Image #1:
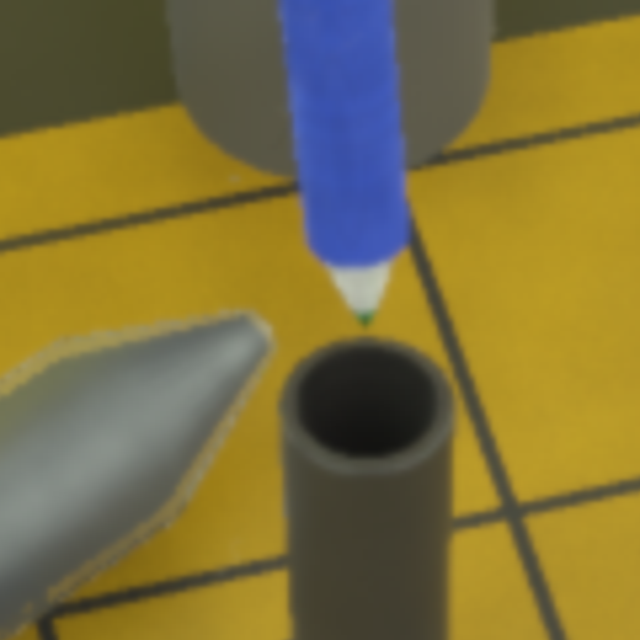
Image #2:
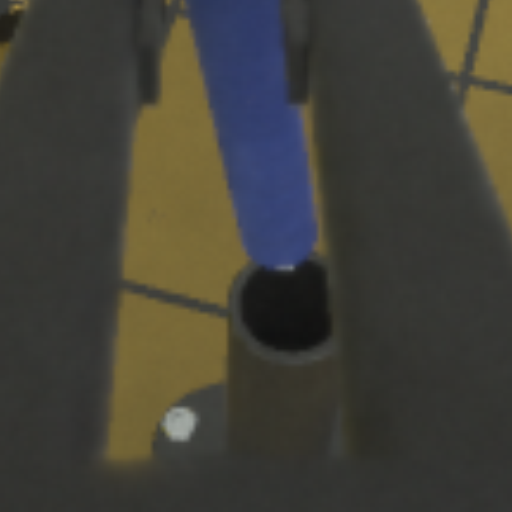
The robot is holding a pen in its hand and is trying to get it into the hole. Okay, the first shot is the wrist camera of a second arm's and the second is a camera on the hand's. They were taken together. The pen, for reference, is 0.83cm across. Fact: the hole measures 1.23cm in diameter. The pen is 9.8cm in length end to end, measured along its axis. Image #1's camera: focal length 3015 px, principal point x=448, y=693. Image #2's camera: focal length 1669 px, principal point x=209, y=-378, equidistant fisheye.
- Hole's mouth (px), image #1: x=366, y=402
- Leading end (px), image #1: x=365, y=323
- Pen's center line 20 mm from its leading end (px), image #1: x=348, y=141
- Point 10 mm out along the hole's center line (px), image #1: x=365, y=326
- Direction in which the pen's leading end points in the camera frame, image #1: [0.05, 0.62, 0.79]
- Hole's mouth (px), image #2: x=291, y=304
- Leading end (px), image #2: x=286, y=269
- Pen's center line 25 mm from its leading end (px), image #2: x=267, y=173
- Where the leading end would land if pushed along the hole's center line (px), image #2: x=283, y=299
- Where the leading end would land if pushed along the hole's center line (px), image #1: x=366, y=391

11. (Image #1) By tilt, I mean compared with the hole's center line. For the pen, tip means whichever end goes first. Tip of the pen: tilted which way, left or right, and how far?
3.3° to the right

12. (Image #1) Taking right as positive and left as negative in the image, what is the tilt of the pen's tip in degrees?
3.3°

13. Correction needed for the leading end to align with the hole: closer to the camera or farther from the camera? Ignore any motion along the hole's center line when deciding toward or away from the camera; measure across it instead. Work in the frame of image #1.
Closer

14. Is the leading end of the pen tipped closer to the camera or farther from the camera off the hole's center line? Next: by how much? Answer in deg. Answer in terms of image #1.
5.1 deg closer
